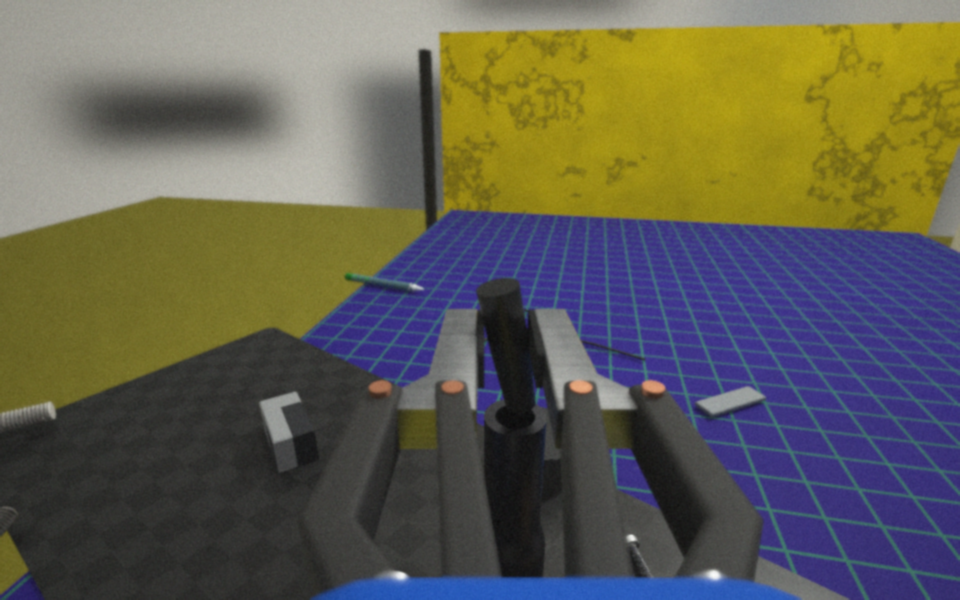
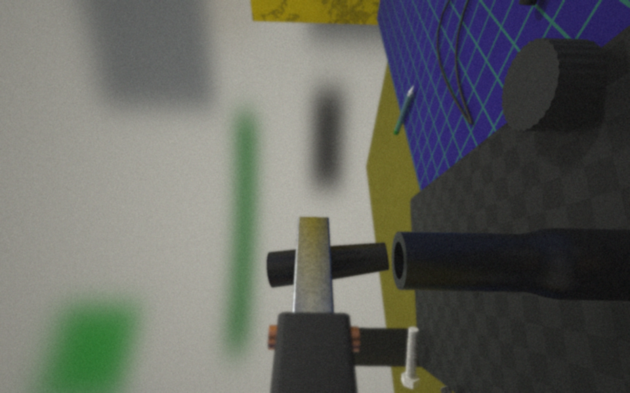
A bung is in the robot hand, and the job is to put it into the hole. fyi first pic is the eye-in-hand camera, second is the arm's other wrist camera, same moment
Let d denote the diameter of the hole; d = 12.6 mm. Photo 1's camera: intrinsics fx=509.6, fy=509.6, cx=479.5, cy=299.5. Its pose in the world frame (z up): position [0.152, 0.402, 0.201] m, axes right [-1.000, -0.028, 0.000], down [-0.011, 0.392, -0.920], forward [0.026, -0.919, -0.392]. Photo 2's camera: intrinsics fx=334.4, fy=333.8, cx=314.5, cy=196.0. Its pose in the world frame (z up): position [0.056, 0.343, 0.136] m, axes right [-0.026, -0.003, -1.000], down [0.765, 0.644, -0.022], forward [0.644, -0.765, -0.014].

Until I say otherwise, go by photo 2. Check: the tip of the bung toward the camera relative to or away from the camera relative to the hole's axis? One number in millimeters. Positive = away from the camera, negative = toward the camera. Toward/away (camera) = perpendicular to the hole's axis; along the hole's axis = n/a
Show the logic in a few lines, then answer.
Photo 2: tip at (386, 256), hole at (398, 260)
Photo 1: tip at (520, 404), hole at (515, 416)
Let g be the gap along the axis, d the offset away from photo 2's camera, and s the offset downward in photo 2
s ≈ -1.3 mm
In photo 2 it looks 3.8 mm out along the axis: 0.97 g + 0.26 d = 3.8
In photo 1 it looks 1.6 mm across the axis (right is positive): -0.8 d - 0.6 s = 1.6
Solving: g = 4.2 mm, d = -1.0 mm
=> -1.0

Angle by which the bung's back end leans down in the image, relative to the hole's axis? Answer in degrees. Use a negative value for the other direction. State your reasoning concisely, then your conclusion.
Tip at (386, 256)
30 mm back along its center line: (298, 266)
If it were straight, that would be at (297, 254)
The difference has a component of 12.2 px down in the image
At about 3.0 px/mm, that's 12.2 / 3.0 = 4.1 mm
Its back end leans asin(4.1 / 30) = 8° that way, so its tip points up in the image
=> 8

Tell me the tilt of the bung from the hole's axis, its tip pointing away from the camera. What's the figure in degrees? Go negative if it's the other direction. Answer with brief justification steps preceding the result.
If it were straight, the bung would be seen about 77° from end-on
It's seen about 85° from end-on
Its back end leans 85 - 77 = 8° away from the camera, so its tip points toward the camera
=> -8
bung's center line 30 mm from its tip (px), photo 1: (503, 318)
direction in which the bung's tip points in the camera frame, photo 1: [0.19, 0.90, 0.39]
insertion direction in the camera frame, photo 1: [0.00, 0.92, 0.39]
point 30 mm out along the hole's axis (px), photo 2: (309, 258)
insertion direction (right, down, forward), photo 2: [1.00, 0.02, 0.01]
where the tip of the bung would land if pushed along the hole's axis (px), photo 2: (399, 256)
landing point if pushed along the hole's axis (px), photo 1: (520, 415)

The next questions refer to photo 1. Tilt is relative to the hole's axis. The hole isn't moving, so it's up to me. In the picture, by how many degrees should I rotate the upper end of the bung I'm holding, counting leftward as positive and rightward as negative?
-11°

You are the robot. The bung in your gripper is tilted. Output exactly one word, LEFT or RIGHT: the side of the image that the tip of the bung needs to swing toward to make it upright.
LEFT
